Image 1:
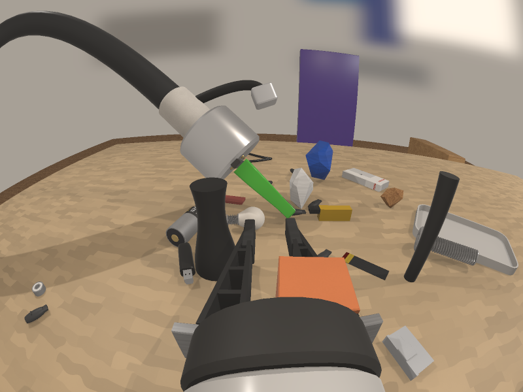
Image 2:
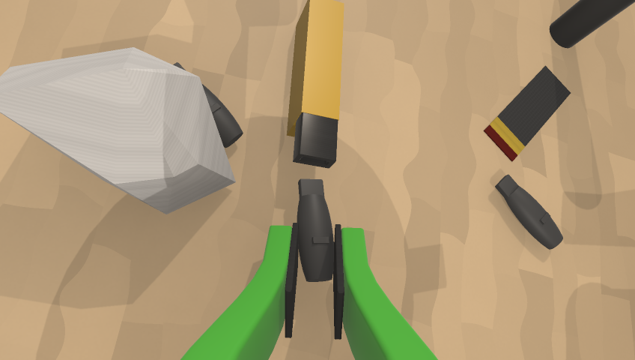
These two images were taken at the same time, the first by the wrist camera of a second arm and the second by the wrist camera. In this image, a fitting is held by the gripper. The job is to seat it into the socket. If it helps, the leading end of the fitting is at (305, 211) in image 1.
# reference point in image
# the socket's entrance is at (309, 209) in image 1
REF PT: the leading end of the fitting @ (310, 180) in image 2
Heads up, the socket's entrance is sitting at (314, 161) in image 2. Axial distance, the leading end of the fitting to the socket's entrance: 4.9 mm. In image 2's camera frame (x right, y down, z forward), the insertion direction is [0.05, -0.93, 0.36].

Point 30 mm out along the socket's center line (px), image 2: (308, 262)
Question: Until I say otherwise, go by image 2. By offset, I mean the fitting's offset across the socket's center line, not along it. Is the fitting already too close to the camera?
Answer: No
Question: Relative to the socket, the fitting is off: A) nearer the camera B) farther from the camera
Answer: B
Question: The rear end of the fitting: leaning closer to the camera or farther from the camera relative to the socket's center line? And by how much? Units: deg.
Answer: 1° farther
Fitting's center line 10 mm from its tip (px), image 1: (297, 211)
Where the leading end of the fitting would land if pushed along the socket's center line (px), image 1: (309, 211)
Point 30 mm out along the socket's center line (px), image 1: (286, 209)
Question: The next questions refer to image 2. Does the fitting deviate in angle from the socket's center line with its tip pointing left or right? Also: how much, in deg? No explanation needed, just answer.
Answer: 8° left
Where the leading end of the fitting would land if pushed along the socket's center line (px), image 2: (311, 165)
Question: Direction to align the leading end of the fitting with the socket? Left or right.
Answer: Right
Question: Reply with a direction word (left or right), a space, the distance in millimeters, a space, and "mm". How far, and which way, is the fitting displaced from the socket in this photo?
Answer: left 1 mm
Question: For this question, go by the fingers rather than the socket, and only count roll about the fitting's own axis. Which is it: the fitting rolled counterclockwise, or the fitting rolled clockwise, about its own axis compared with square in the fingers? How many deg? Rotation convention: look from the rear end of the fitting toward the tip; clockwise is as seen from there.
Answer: 18° clockwise
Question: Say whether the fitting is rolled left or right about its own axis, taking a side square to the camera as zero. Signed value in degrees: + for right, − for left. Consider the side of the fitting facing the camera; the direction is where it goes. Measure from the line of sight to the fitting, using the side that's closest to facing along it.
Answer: 19
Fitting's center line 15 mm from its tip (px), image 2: (314, 229)
